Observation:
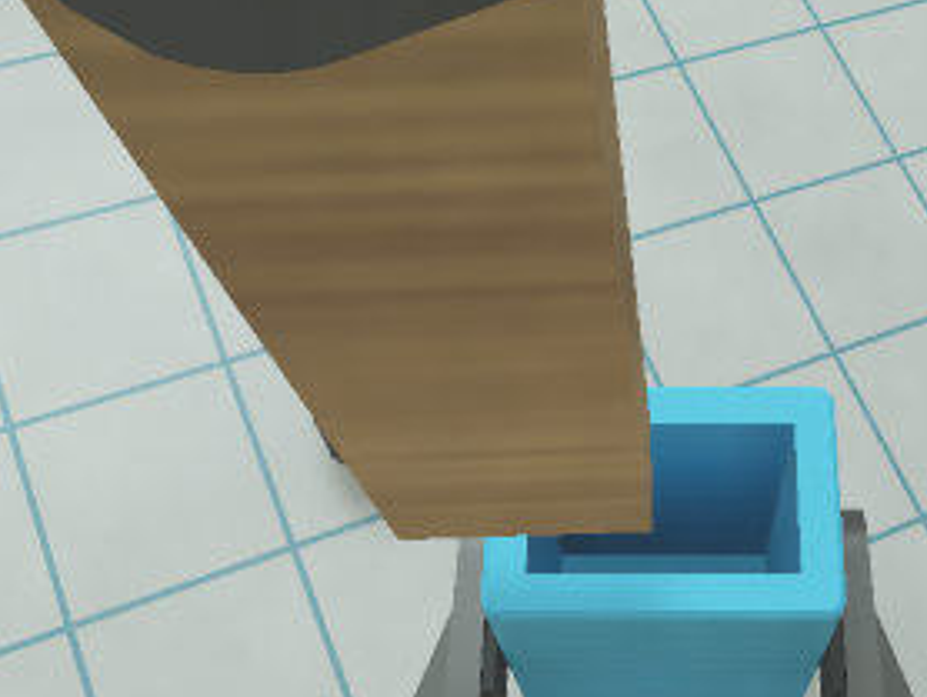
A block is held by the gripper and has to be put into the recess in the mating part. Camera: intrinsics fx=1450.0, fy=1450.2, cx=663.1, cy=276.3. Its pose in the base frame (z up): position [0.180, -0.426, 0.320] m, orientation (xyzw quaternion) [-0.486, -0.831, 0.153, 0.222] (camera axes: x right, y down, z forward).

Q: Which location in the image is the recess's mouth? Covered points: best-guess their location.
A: [663, 496]

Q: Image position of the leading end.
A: [526, 477]

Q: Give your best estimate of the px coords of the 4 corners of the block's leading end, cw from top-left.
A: [405, 424], [650, 414], [653, 532], [399, 541]

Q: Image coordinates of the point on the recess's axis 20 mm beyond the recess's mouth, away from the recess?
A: [663, 391]

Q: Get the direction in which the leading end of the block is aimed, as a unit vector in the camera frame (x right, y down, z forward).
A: [0.03, 0.44, 0.90]

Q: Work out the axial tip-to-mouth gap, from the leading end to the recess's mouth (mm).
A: 11

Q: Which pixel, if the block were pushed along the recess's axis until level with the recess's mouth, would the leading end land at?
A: [540, 528]

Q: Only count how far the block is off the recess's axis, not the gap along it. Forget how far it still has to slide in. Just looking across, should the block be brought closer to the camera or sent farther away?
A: farther away

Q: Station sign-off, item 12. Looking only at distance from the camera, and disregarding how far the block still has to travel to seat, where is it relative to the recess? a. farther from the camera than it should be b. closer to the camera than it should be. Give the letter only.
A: b

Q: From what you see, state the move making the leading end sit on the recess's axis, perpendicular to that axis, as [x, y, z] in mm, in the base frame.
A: [-5.9, 6.7, 2.0]

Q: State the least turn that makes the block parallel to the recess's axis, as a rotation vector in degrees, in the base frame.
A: [-1, -1, 0]

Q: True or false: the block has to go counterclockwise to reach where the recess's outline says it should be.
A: False.

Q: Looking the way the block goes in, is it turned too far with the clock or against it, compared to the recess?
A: Against it

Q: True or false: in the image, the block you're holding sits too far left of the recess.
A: True

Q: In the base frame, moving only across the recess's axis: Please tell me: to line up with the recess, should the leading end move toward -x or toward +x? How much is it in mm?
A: 6 mm -x

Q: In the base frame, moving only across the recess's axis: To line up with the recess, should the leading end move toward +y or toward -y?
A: +y

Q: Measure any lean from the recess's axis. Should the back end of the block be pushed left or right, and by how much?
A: Right, 2°

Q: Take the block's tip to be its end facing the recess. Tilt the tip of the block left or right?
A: Left

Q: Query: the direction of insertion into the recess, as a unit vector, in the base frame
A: [-0.13, 0.18, -0.97]
